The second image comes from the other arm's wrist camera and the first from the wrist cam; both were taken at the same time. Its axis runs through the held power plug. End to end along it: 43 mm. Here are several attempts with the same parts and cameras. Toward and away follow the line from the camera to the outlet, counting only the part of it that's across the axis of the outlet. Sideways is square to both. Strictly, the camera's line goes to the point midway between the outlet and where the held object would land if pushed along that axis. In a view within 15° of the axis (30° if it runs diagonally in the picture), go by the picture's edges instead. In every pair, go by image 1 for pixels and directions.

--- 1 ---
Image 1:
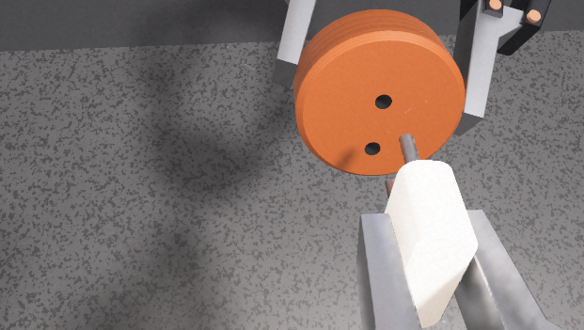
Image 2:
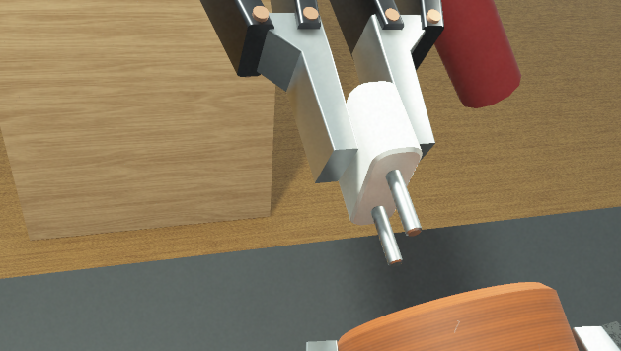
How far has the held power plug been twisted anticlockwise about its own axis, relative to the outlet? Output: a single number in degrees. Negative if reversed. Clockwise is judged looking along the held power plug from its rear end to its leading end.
+0.8

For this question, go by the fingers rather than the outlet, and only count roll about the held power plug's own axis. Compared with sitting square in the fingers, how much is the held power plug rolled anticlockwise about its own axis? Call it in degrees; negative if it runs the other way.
-5.9

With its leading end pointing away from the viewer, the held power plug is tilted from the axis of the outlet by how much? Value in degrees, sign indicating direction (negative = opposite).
-6.8
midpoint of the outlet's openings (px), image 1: [377, 126]
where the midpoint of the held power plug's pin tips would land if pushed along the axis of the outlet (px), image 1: [385, 124]

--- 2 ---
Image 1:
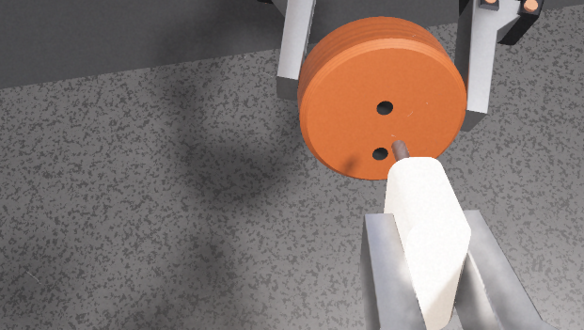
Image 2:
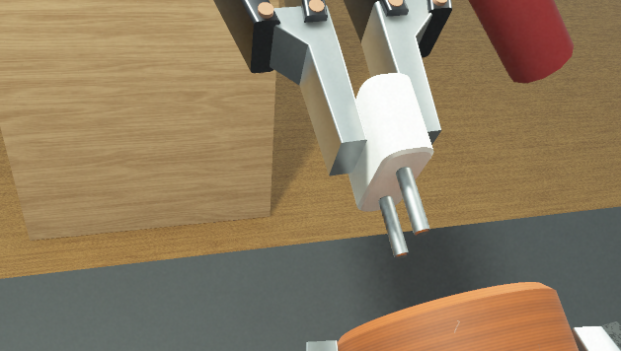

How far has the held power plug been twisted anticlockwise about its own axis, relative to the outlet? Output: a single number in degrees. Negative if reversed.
0.0

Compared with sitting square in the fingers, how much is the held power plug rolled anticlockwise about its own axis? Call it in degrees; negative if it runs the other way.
0.0

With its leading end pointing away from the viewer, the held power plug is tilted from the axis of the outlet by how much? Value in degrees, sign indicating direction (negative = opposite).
0.0
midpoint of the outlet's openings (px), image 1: [382, 131]
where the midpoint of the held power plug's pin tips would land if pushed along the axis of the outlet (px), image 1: [382, 131]

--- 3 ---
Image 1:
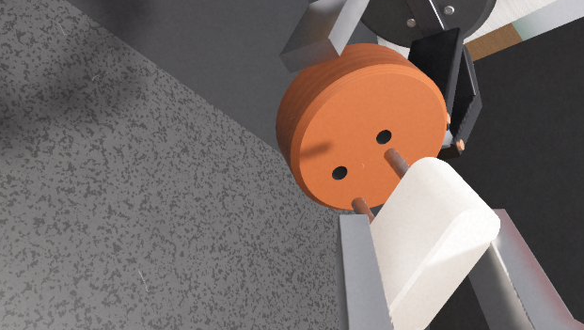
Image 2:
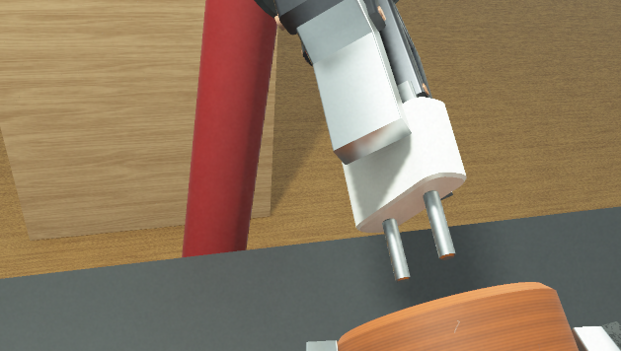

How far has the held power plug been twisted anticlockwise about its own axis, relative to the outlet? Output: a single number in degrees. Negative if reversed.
+22.0

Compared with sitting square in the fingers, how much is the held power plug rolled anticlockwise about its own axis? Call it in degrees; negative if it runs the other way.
-31.2

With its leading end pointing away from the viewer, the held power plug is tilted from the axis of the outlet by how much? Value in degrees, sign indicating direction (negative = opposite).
+2.8
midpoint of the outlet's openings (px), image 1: [361, 155]
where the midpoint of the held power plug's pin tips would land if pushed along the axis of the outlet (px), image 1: [355, 153]
